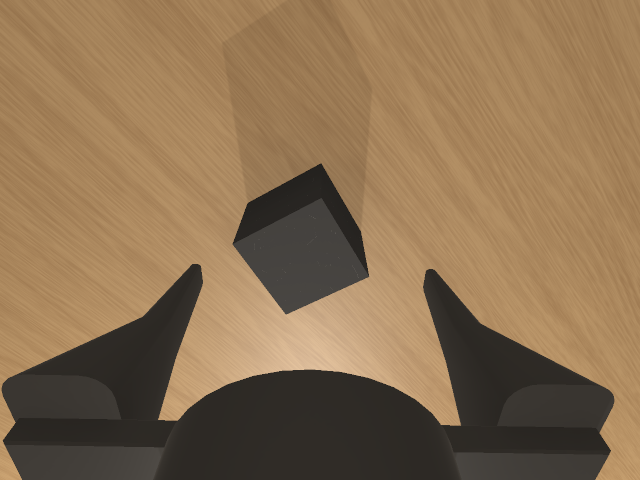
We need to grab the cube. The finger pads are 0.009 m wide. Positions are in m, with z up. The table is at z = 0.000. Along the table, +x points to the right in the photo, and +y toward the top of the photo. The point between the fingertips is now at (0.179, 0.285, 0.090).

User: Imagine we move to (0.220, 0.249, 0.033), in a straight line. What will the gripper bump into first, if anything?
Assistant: The cube

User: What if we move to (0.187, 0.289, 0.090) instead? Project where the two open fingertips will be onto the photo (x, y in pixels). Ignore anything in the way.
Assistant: (224, 264) and (449, 269)

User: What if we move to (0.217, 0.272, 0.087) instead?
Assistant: (316, 299) and (524, 303)

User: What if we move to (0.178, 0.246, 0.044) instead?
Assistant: (235, 287) and (393, 291)

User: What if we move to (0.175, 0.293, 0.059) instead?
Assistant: (210, 213) and (402, 217)

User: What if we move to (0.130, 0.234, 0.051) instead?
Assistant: (135, 317) and (294, 320)

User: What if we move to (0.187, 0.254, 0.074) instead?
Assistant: (243, 314) and (429, 317)

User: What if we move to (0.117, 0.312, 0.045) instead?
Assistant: (68, 156) and (257, 160)

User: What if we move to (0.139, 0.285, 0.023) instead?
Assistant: (154, 196) and (313, 200)
